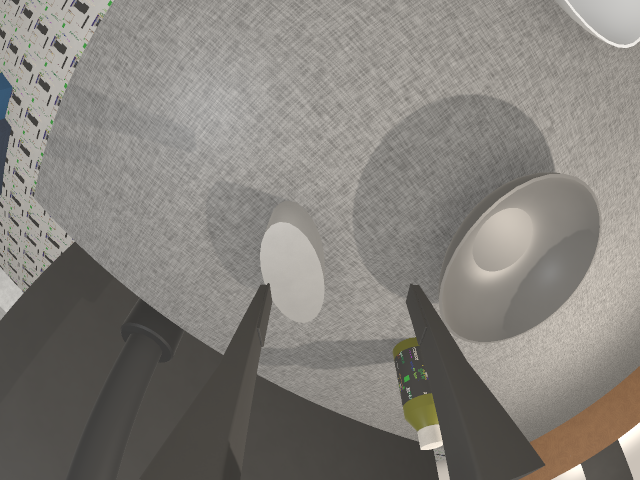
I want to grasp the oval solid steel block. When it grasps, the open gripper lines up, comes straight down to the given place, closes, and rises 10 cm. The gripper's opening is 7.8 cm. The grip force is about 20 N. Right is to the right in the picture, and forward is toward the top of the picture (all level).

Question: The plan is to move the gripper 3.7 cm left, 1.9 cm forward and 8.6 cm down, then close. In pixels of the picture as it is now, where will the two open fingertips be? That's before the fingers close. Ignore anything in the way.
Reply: (241, 200) and (338, 199)

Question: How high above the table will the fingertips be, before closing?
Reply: 2.3 cm

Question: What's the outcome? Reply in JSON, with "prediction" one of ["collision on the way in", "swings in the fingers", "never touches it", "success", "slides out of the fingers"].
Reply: {"prediction": "never touches it"}

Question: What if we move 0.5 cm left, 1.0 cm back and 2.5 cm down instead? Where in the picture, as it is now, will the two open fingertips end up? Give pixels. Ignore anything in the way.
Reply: (271, 277) and (389, 278)

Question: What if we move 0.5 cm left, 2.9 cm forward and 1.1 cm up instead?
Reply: (251, 262) and (413, 263)

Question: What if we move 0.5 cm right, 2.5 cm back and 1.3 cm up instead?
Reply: (281, 338) and (411, 337)

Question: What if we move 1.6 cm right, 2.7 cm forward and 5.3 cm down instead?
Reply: (303, 209) and (417, 211)

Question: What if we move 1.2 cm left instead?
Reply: (250, 292) and (387, 293)

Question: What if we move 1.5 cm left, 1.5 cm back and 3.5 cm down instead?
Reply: (259, 274) and (371, 275)

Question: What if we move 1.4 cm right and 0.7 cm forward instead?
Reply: (295, 283) and (433, 282)

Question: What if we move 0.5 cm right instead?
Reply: (279, 292) and (415, 292)
